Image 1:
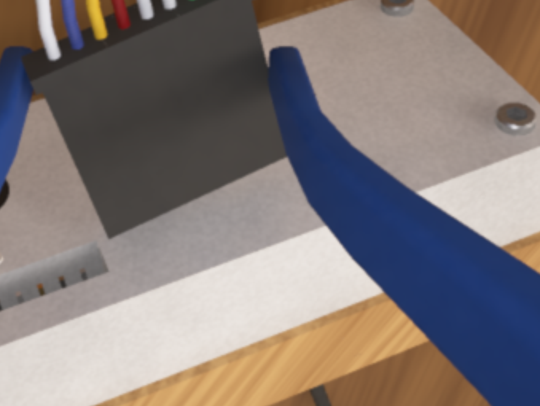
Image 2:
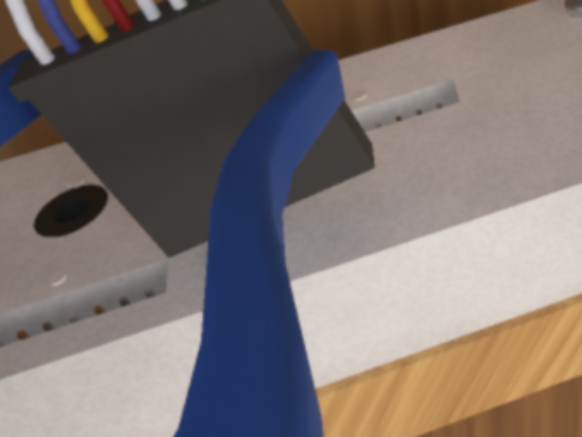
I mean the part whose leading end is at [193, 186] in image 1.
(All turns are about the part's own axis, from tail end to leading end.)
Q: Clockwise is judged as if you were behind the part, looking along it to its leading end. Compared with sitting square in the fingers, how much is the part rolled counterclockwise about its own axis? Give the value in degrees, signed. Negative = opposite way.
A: +19
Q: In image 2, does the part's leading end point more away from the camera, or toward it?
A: Away
